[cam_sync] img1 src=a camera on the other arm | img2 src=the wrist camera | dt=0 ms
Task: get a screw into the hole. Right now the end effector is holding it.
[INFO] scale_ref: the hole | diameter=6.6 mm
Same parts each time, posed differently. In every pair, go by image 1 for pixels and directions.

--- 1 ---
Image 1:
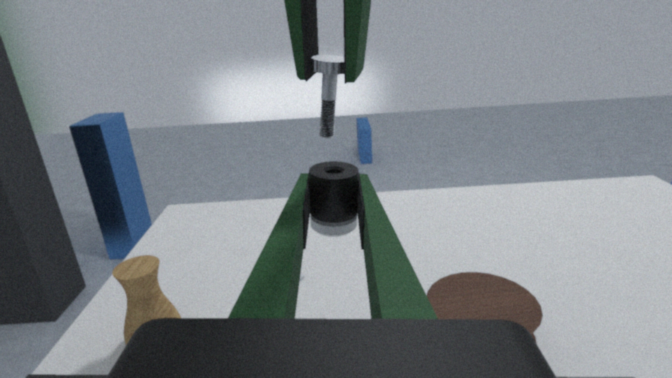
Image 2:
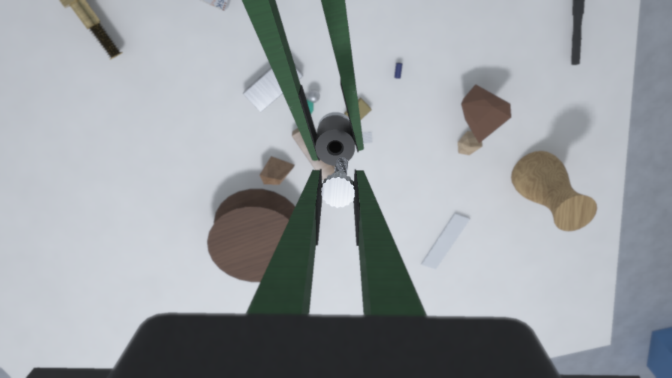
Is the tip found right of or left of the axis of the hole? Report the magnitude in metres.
left, 0.0029 m
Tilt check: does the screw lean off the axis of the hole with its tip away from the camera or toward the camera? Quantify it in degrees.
away, 3°
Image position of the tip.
(326, 135)

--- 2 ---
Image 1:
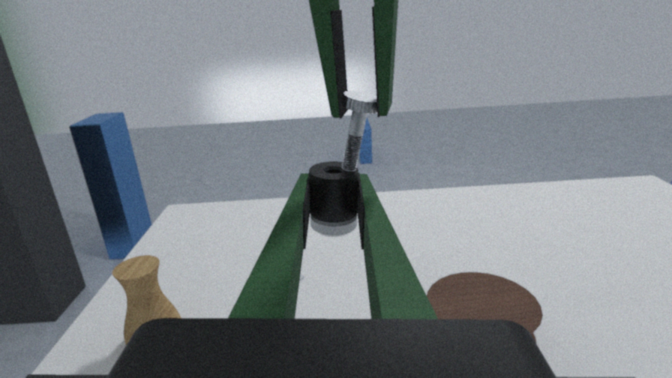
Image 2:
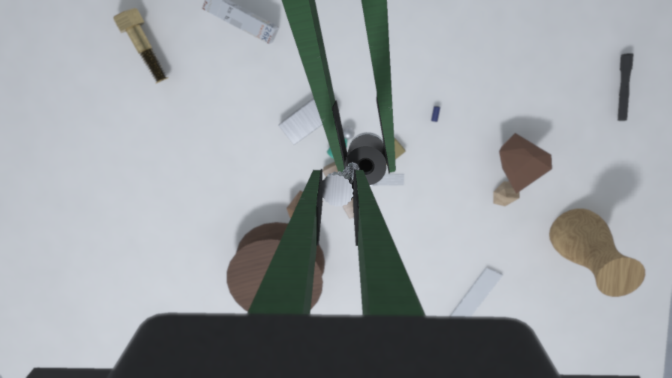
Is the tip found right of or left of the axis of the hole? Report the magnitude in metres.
right, 0.0060 m
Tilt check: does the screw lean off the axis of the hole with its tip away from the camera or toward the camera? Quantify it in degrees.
away, 3°
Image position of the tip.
(348, 168)

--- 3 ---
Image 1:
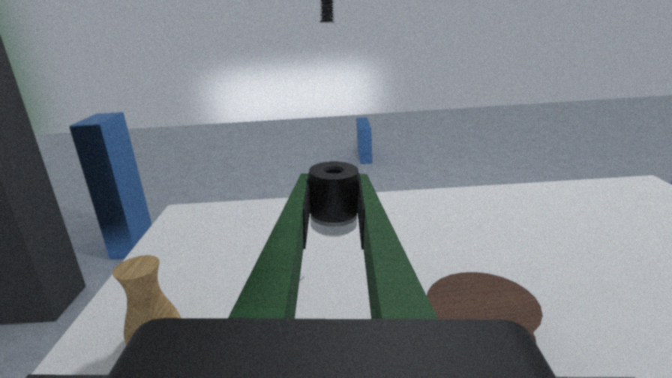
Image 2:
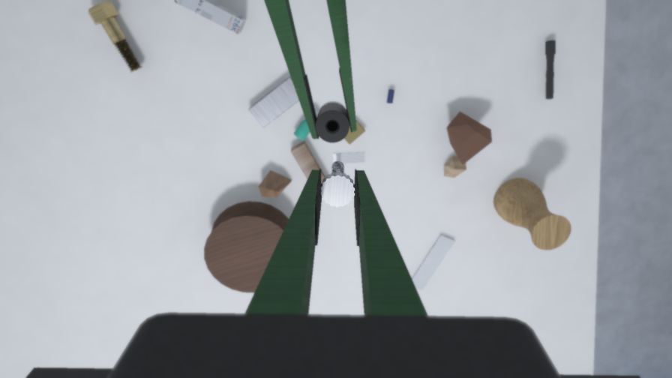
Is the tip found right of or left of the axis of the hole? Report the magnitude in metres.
left, 0.0025 m
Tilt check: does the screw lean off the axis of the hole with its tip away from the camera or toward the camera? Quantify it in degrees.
0°
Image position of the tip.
(327, 22)

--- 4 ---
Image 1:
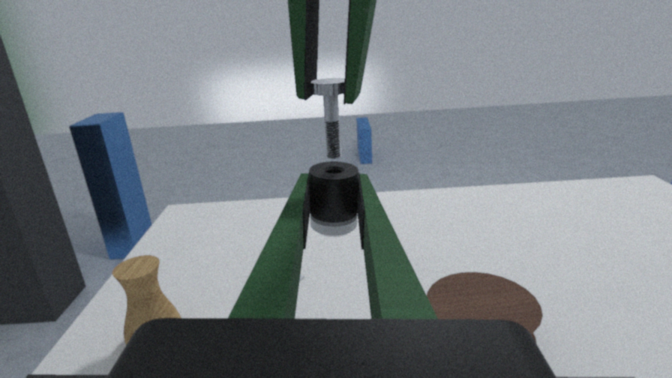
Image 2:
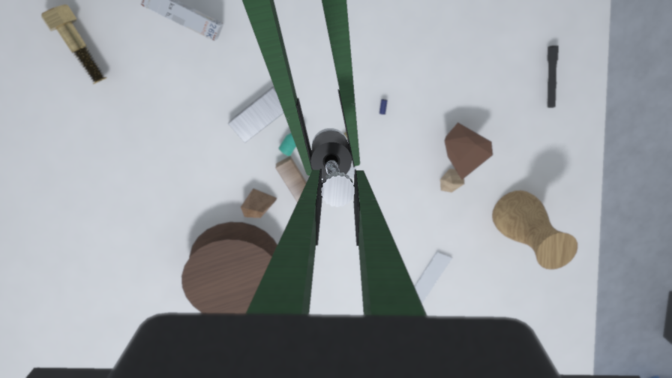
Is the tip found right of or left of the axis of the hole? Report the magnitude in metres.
right, 0.0001 m
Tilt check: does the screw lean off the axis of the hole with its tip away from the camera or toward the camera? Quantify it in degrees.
toward, 1°
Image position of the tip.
(334, 156)
